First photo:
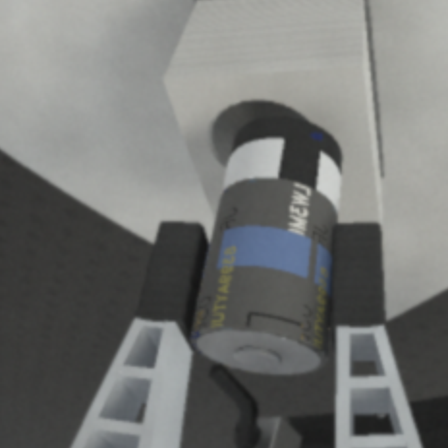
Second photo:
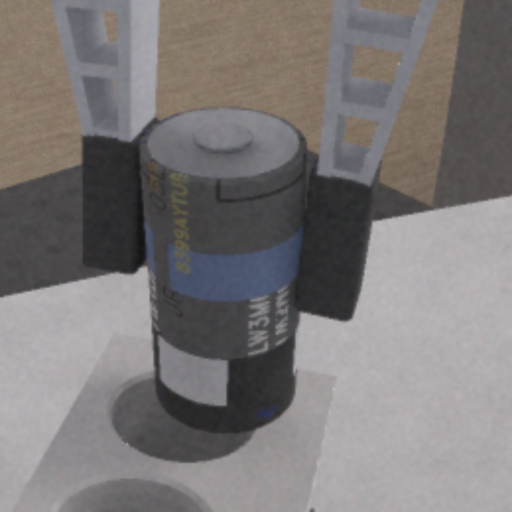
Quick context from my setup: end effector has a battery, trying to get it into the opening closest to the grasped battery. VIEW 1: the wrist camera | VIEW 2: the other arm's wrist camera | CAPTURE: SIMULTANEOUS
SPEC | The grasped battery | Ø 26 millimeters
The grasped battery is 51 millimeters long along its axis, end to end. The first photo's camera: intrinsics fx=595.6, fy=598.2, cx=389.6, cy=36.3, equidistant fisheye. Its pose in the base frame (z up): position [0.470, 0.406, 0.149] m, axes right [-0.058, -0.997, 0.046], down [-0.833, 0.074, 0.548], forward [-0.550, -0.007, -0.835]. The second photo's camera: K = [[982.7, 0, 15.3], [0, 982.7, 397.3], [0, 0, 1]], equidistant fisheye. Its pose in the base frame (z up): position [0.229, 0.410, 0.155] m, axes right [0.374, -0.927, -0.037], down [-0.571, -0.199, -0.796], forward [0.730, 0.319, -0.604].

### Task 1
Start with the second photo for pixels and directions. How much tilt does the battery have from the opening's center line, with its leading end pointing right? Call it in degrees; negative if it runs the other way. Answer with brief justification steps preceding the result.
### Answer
Leading end at (225, 385)
50 mm back along its center line: (223, 141)
If it were straight, that would be at (249, 129)
The difference has a component of 25.8 px left
At about 6.42 px/mm, that's 25.8 / 6.42 = 4.0 mm
Its rear end leans asin(4.0 / 50) = 5° that way, so its leading end points right
Final answer: +5
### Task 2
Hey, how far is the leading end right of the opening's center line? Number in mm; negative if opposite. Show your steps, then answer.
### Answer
Leading end at (225, 385), opening at (182, 412)
Gap along the axis ≈ 6.1 mm
Pushed straight in, it lands at (222, 412)
Its miss has a component of 40.0 px right
Scale that way ≈ 5.32 px/mm
Offset = 40.0 / 5.32 = 7.5 mm
Final answer: +7.5
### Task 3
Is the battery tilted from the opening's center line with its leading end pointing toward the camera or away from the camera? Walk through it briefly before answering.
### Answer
If it were straight, the battery would be seen about 54° from end-on
It's seen about 49° from end-on
Its rear end leans 54 - 49 = 5° toward the camera, so its leading end points away from the camera
Final answer: away
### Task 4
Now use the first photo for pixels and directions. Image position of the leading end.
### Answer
(287, 152)
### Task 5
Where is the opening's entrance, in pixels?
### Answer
(263, 143)
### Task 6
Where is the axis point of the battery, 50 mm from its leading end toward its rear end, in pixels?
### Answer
(258, 354)
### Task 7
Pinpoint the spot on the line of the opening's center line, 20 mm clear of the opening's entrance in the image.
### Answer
(253, 205)
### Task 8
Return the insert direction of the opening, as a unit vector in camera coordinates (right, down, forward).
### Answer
[-0.05, -0.55, 0.84]
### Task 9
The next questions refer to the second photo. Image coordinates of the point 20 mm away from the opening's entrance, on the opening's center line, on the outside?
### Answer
(189, 322)
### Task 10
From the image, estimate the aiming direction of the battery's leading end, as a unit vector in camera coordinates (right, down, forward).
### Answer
[0.14, 0.74, 0.66]
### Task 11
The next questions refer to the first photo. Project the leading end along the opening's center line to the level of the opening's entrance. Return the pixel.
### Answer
(289, 134)
